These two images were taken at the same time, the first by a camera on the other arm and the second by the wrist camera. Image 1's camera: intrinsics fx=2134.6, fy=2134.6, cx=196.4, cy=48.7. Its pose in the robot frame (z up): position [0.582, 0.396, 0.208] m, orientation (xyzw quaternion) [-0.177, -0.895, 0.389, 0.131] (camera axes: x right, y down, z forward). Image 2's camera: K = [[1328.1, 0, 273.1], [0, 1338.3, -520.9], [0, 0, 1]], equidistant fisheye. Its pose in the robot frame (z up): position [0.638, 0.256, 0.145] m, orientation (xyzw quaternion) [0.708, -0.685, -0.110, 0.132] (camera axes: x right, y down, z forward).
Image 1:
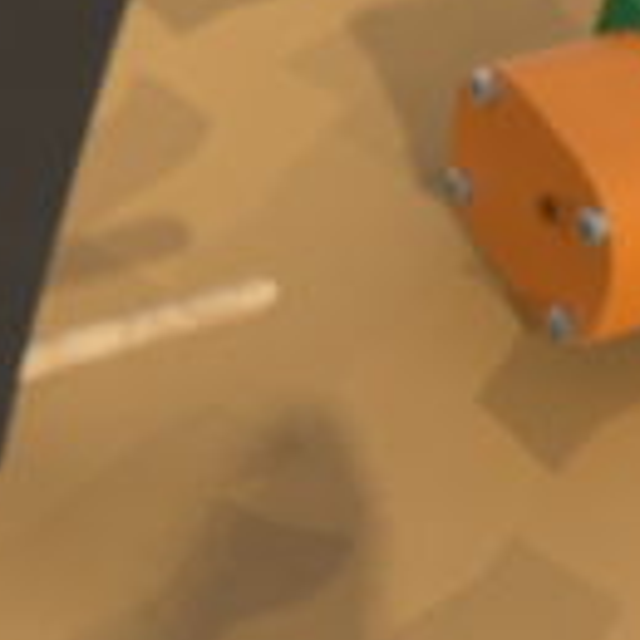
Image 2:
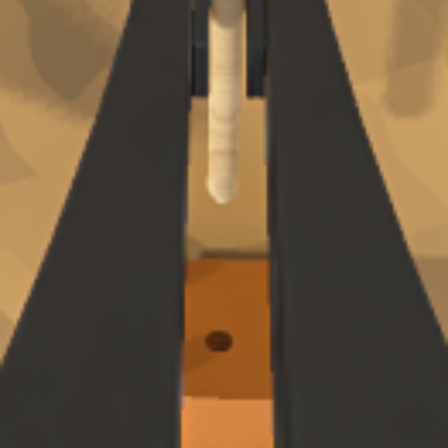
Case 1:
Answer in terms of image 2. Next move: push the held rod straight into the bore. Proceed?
Yes. It's lined up and straight, so guide it straight in.

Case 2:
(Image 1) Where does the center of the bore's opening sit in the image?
(547, 210)

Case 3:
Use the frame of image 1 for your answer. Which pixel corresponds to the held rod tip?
(273, 289)

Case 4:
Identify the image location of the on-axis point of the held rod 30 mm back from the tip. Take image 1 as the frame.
(37, 356)

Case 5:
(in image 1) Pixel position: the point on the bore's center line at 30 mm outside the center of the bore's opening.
(336, 271)

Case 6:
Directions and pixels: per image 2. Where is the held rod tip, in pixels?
(222, 197)

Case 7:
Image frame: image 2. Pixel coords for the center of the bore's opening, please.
(219, 341)

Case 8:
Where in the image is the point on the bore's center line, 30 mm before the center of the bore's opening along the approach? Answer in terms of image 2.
(221, 232)

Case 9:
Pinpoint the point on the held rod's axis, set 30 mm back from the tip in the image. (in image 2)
(226, 50)

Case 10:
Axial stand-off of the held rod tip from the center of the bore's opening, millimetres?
38.5 mm

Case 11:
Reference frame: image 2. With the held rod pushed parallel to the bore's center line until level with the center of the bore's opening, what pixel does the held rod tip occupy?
(219, 341)

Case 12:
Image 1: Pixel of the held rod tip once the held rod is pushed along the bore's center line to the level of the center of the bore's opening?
(547, 210)

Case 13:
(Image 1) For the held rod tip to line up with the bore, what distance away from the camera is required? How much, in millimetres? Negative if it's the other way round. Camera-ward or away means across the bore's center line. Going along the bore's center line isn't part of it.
0.0
